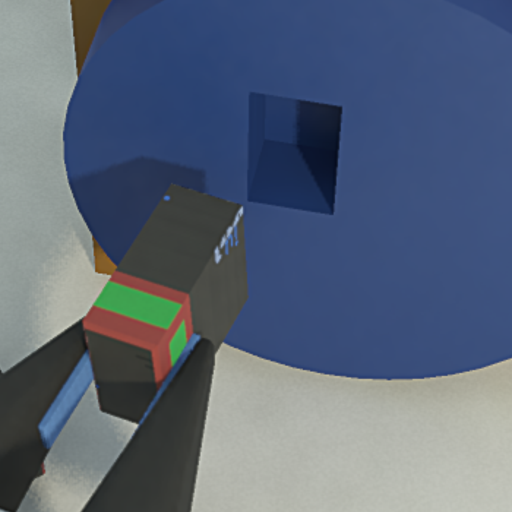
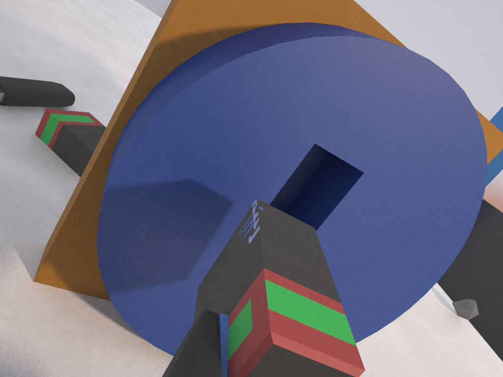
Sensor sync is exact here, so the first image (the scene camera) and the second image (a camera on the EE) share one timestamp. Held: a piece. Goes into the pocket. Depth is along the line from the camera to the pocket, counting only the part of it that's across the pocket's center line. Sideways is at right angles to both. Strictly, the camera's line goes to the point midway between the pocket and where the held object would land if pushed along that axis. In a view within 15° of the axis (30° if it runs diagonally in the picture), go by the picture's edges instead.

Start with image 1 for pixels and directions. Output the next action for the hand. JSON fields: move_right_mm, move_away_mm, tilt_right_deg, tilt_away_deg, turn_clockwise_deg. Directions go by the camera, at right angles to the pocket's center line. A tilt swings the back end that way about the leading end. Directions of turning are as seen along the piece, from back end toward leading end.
{"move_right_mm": 9.8, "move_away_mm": -13.0, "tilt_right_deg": 12, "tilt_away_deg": -3, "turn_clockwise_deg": 3}

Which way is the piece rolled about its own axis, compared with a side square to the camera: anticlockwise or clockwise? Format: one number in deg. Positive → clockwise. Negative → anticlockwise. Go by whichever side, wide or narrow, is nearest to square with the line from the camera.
-23
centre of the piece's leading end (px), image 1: (212, 239)
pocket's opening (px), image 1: (292, 155)
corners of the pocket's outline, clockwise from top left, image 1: (249, 91), (342, 106), (333, 215), (246, 201)
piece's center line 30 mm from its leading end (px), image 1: (138, 360)
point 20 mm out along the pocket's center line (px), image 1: (271, 236)
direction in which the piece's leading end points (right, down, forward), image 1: [0.38, -0.73, 0.56]
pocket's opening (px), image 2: (305, 203)
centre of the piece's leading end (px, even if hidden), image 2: (254, 256)
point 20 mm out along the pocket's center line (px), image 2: (339, 257)
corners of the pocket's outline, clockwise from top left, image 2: (314, 143), (364, 172), (297, 253), (247, 233)
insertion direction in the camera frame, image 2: [-0.23, -0.51, 0.83]
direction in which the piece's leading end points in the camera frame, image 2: [-0.04, -0.43, 0.90]
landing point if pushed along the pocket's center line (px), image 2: (241, 220)
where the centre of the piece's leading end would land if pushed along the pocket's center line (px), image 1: (227, 188)

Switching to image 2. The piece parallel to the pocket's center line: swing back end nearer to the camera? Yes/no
no

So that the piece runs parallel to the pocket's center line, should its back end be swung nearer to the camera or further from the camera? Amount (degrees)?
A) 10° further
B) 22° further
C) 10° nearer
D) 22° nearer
A
